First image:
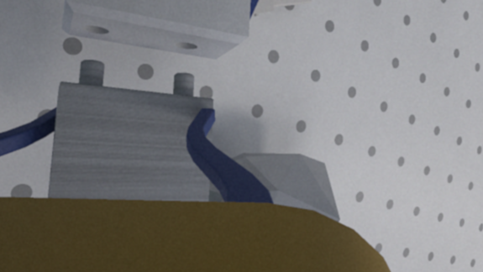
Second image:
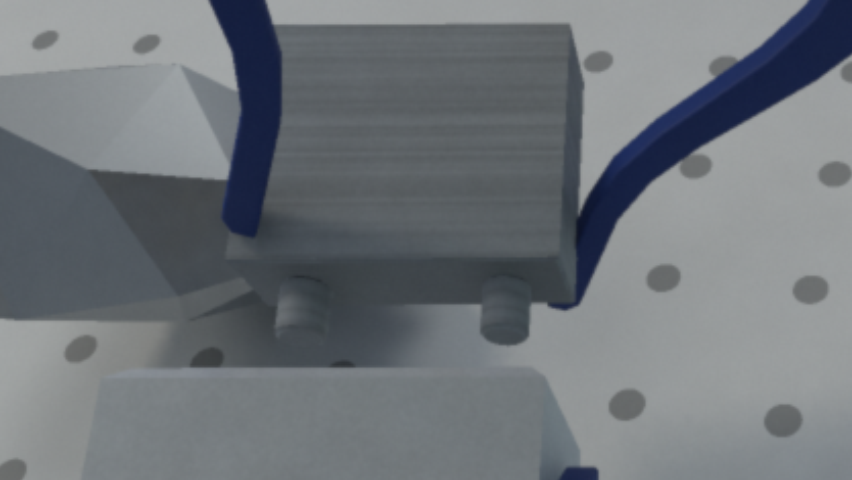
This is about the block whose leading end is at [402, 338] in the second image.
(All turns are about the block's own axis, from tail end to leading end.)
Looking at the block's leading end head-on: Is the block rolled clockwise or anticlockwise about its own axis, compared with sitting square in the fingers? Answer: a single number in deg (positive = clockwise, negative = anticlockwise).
-30

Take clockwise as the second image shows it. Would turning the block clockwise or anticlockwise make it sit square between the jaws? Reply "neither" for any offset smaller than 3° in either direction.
clockwise
